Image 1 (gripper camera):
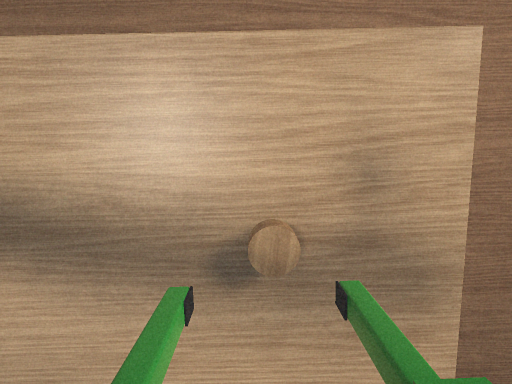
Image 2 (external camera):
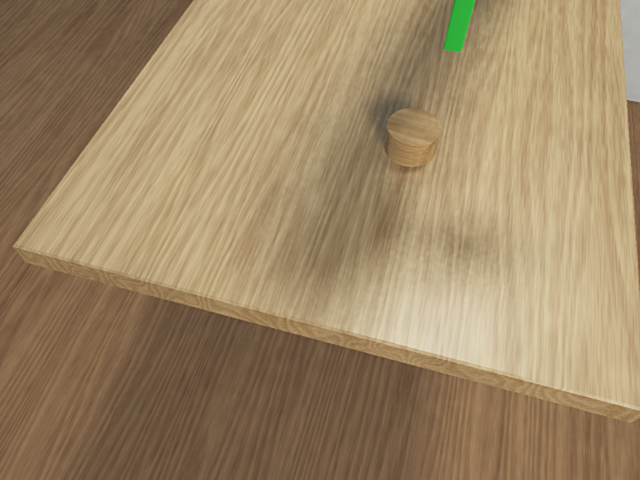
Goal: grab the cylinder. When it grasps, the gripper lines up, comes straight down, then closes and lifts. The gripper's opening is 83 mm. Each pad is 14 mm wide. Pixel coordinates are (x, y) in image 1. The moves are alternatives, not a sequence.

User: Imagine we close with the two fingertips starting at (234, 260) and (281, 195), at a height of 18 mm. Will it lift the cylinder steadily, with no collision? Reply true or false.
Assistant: false

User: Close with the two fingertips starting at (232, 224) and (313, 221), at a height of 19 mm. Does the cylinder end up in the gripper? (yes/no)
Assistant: no

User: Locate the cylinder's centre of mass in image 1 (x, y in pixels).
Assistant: (273, 246)

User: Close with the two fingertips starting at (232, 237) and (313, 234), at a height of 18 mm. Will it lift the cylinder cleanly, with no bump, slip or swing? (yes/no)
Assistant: yes

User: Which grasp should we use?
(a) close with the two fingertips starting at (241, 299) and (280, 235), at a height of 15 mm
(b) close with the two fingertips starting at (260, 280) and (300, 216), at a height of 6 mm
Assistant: (b)

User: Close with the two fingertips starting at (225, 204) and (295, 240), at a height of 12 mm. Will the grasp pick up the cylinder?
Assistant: No.
